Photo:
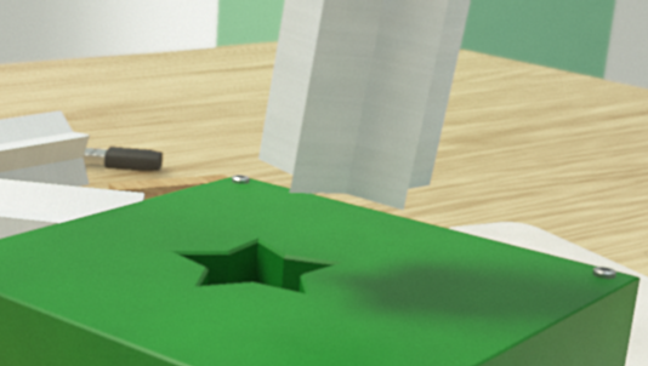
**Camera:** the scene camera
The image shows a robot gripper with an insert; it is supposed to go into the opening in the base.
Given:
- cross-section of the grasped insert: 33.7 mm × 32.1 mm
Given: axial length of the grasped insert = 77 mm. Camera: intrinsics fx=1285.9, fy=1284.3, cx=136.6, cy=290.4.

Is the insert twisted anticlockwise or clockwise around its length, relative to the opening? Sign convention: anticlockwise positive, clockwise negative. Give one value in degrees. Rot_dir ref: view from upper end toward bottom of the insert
0
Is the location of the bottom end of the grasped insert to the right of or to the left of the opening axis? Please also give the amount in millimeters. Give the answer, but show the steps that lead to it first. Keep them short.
Bottom at (344, 179), opening at (255, 265)
Gap along the axis ≈ 21.8 mm
Pushed straight in, it lands at (335, 286)
Its miss has a component of 81.5 px to the right
Scale that way ≈ 4.98 px/mm
Offset = 81.5 / 4.98 = 16.4 mm
Final answer: 16.4 mm right
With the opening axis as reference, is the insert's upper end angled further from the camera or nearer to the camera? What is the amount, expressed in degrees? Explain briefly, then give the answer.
If it were straight, the insert would be seen about 75° from end-on
It's seen about 75° from end-on
Its upper end leans 75 - 75 = 0°
Final answer: 0 degrees
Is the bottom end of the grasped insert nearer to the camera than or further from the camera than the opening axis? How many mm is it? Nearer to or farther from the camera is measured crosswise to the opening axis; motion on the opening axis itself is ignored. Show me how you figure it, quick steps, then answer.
Bottom at (344, 179), opening at (255, 265)
Gap along the axis ≈ 21.8 mm
Pushed straight in, it lands at (335, 286)
Its miss has a component of 15.1 px nearer to the camera
Scale that way ≈ 1.61 px/mm
Offset = 15.1 / 1.61 = 9.4 mm
Final answer: 9.4 mm nearer
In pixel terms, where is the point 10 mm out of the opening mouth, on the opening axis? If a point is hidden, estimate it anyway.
(258, 219)
